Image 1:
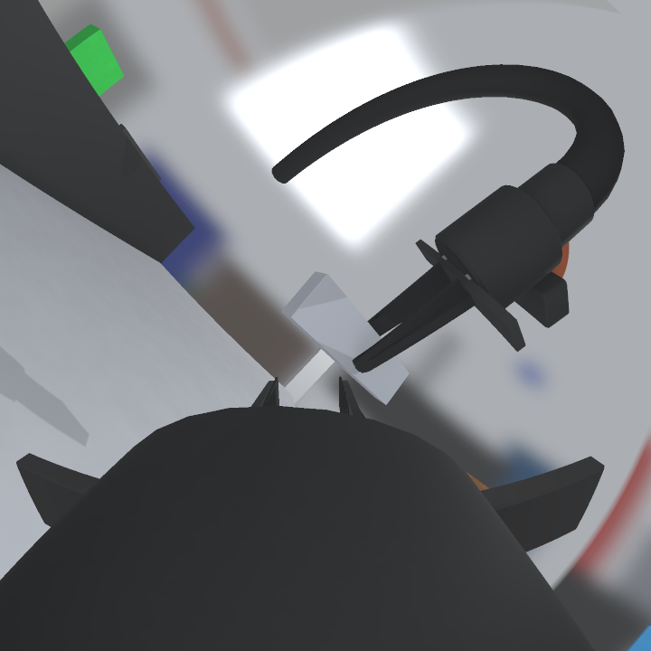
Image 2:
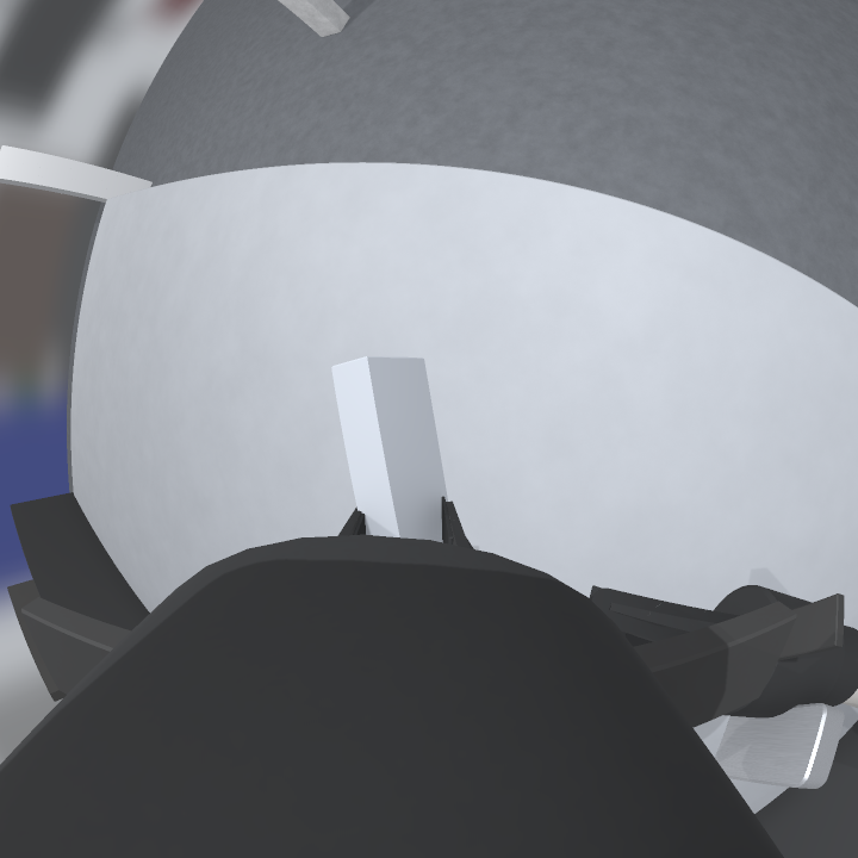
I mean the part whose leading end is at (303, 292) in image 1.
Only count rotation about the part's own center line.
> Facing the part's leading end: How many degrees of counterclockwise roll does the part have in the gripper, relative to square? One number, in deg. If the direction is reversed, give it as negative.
30

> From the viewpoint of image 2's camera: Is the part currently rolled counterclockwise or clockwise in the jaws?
Clockwise

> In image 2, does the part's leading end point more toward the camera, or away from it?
Away

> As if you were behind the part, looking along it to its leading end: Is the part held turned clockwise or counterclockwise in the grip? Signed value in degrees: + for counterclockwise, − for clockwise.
-30
